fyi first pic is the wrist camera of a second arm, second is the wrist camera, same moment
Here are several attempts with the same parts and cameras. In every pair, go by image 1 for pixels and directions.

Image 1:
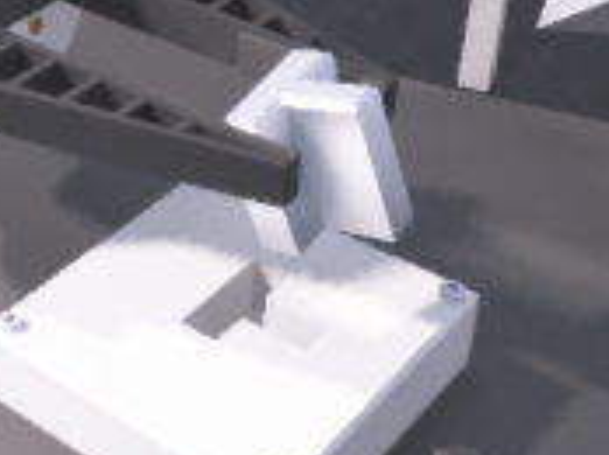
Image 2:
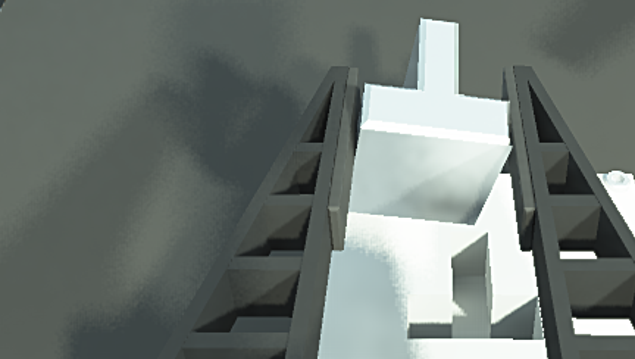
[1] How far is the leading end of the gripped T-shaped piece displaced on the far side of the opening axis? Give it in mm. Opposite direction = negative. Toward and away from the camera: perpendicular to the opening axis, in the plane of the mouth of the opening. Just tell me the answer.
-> 5
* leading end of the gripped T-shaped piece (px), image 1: [351, 223]

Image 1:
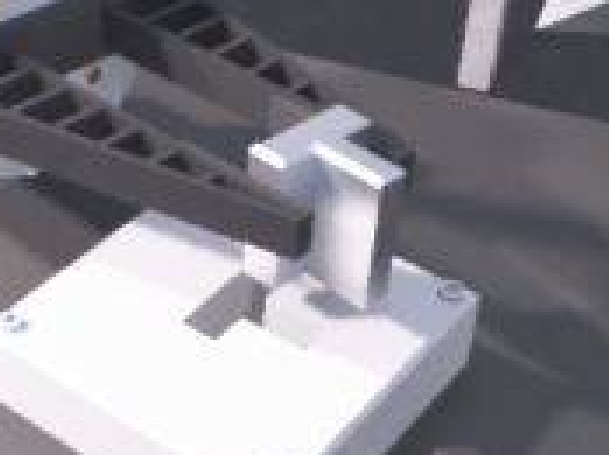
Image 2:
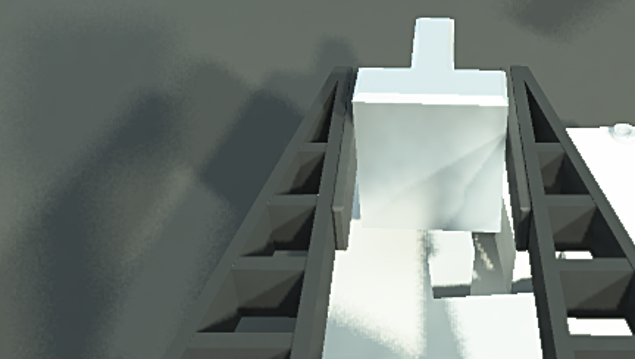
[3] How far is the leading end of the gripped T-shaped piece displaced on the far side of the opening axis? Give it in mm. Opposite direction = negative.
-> 6
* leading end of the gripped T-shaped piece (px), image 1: [328, 277]
